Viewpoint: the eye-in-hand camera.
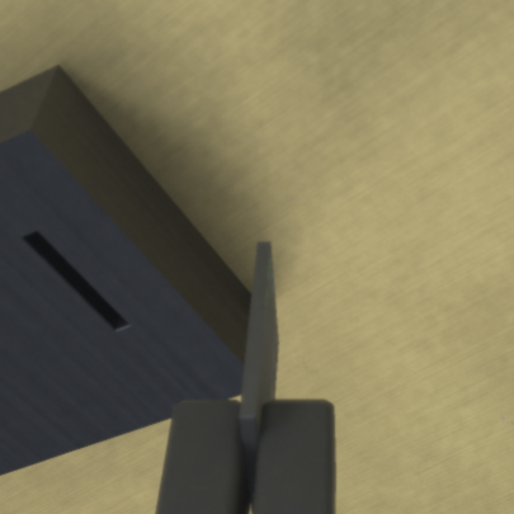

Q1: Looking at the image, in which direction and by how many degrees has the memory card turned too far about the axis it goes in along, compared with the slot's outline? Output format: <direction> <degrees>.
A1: clockwise 27
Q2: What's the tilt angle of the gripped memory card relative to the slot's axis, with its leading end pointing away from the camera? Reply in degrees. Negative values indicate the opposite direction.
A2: 0
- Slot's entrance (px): [78, 283]
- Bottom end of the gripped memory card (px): [268, 293]
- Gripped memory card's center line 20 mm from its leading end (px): [260, 396]
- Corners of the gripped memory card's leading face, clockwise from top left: [257, 240], [271, 240], [279, 341], [266, 341]
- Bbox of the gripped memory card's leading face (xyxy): [257, 240, 279, 341]
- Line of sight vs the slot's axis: 49°
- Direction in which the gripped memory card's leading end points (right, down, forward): [-0.01, -0.60, 0.80]
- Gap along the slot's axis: 2 mm
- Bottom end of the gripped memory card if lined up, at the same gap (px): [75, 291]
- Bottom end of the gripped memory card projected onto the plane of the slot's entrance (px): [269, 285]
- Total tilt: 0°
